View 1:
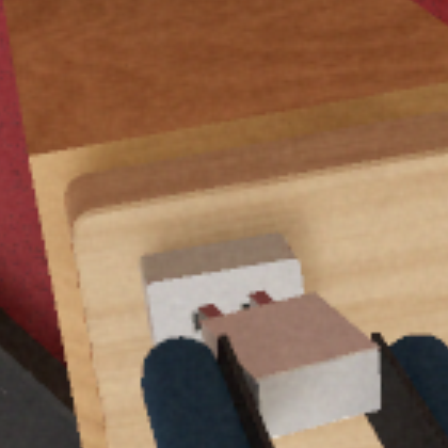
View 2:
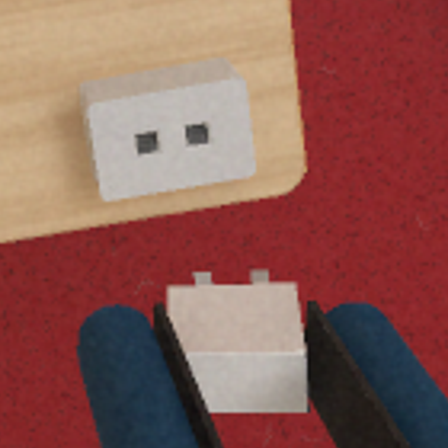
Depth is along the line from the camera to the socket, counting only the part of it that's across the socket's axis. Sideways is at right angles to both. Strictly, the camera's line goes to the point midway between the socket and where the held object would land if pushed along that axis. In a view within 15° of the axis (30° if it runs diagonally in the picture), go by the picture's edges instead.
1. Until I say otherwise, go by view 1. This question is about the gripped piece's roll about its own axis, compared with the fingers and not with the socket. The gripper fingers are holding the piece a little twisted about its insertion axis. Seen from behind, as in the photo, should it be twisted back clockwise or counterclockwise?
Clockwise
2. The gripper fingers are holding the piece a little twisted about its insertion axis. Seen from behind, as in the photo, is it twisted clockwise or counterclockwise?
Counterclockwise
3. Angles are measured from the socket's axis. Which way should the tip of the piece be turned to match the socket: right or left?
Right
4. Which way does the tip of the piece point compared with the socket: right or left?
Left
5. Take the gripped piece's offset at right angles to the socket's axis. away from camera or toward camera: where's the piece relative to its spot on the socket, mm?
toward camera, 14 mm
